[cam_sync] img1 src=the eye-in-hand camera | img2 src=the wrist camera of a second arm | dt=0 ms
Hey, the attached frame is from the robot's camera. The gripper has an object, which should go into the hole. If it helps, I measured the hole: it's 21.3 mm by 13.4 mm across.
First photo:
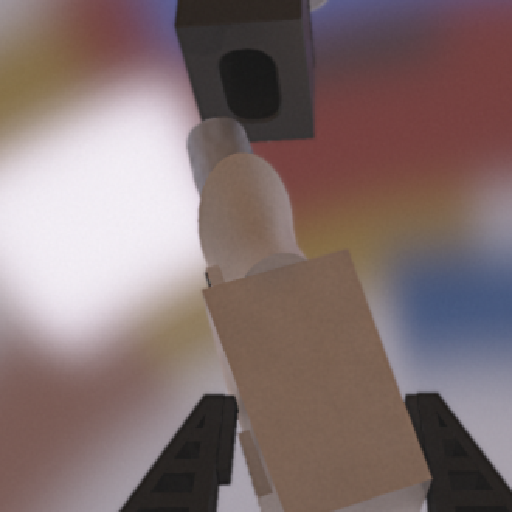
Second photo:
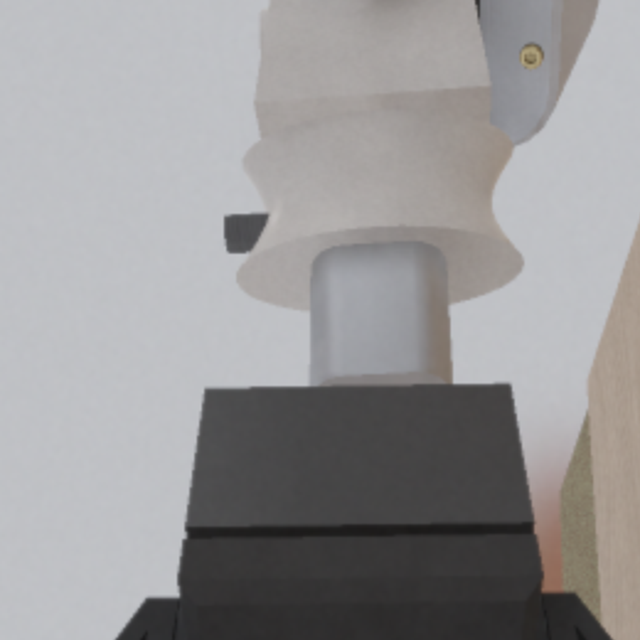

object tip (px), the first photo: (217, 153)
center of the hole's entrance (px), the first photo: (250, 88)
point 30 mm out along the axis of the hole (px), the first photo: (245, 183)
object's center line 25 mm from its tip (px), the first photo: (248, 236)
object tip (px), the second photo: (381, 399)
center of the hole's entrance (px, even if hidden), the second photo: (358, 475)
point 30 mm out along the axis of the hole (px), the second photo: (356, 342)
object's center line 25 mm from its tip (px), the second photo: (378, 267)
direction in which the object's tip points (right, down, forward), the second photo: [0.00, 0.89, -0.46]
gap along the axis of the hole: 24 mm
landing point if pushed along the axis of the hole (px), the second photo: (385, 509)
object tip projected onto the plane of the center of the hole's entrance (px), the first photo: (223, 78)
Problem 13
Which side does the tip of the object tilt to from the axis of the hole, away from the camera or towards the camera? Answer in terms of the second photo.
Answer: away
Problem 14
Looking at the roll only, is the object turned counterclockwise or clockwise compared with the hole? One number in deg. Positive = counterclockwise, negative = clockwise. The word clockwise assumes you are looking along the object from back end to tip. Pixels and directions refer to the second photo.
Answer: -3.9
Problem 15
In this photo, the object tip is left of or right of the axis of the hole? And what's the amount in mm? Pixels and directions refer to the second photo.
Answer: 3 mm right
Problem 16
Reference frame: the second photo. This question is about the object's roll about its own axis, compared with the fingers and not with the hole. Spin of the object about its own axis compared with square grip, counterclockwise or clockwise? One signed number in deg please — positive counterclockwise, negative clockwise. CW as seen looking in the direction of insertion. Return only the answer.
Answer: +0.2
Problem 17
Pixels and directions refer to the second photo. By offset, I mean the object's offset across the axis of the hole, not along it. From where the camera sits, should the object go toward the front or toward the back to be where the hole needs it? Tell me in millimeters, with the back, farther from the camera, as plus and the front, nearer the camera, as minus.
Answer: -6 mm
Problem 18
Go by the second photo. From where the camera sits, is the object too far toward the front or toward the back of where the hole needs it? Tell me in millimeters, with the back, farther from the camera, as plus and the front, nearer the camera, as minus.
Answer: +6 mm
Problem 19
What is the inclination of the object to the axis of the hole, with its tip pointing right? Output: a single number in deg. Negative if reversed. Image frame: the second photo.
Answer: -0.5
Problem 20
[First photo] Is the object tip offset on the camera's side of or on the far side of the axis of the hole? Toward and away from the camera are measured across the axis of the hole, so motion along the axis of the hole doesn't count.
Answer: camera's side
